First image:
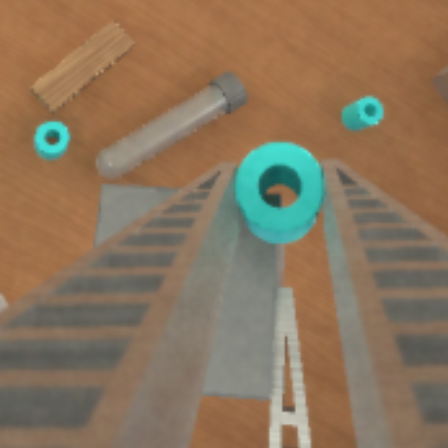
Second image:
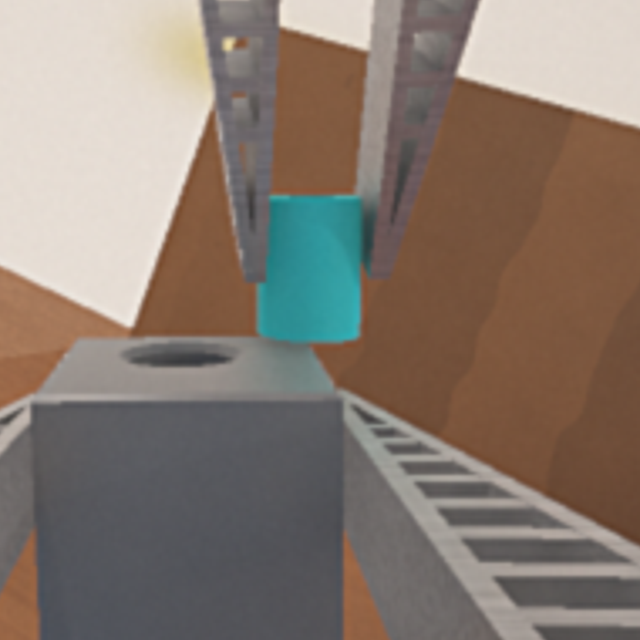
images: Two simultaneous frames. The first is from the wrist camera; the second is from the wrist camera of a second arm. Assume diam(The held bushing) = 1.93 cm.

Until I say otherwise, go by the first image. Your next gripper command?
Move the held bushing 25.1 mm left and 13.1 mm down in the image. Then slide it straight in.
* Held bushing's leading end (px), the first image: (279, 203)
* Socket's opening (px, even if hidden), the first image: (178, 259)
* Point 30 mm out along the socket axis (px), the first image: (153, 249)
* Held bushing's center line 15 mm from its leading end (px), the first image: (279, 194)
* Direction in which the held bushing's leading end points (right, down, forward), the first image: [0.03, 0.33, 0.94]
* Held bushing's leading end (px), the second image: (307, 333)
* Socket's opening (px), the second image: (180, 354)
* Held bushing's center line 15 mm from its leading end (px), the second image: (309, 256)
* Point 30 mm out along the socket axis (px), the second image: (177, 187)
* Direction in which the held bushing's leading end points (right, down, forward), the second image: [0.00, 0.99, 0.10]
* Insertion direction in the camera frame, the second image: [0.03, 0.99, 0.10]
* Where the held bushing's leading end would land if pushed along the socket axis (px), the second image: (307, 337)
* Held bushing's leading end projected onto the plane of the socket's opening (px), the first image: (279, 204)
